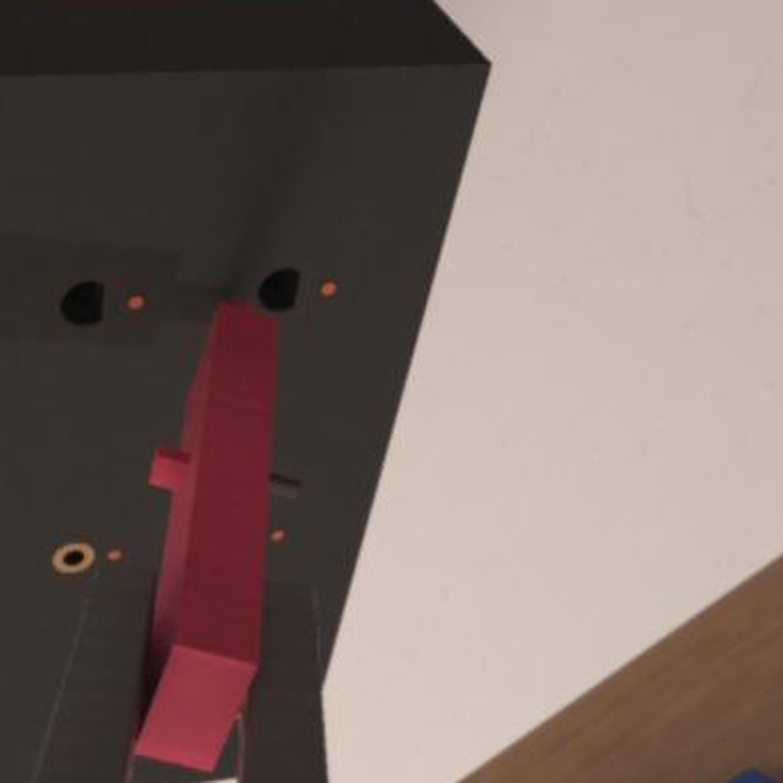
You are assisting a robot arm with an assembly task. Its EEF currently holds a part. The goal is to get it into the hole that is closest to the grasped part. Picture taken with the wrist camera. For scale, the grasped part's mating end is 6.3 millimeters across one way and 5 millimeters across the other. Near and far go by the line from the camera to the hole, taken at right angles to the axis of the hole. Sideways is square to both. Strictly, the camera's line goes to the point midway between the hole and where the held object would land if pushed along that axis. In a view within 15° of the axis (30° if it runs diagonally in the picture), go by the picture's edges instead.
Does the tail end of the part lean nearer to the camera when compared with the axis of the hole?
yes
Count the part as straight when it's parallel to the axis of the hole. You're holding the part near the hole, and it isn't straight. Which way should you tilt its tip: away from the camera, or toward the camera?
toward
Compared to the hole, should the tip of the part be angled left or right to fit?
Left.
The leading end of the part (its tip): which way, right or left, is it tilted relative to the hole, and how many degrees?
Right, 15°
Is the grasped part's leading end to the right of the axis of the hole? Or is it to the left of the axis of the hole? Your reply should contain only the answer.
left
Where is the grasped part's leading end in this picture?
(236, 316)
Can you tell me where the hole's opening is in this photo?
(283, 290)
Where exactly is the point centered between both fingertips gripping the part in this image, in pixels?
(202, 615)
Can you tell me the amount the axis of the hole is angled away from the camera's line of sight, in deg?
40 degrees
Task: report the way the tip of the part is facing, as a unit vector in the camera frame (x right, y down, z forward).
[0.09, -0.60, 0.79]
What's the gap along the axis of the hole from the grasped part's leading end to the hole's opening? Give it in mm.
2.6 mm
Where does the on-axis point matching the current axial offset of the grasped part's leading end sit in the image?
(288, 301)
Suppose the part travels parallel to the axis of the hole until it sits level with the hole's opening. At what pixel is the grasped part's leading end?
(231, 305)
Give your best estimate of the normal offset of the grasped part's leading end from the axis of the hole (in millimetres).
7.7 mm
